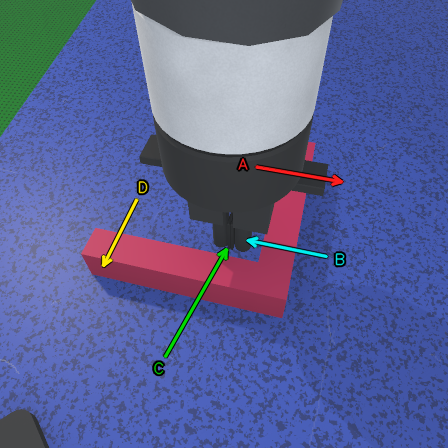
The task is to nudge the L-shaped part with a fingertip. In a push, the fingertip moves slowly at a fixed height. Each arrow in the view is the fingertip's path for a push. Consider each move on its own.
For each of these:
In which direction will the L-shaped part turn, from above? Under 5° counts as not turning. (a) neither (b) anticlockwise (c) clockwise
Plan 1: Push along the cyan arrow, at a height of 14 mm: a
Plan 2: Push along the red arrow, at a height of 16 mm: c
